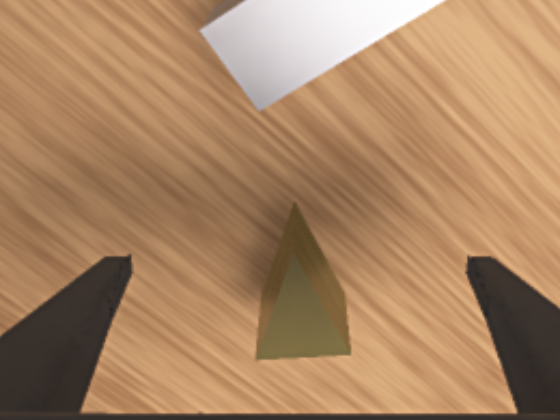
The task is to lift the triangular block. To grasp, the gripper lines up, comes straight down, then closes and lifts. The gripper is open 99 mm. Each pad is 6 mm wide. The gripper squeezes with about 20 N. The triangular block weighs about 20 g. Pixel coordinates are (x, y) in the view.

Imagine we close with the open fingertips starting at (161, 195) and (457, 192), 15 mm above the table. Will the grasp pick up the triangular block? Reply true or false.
false
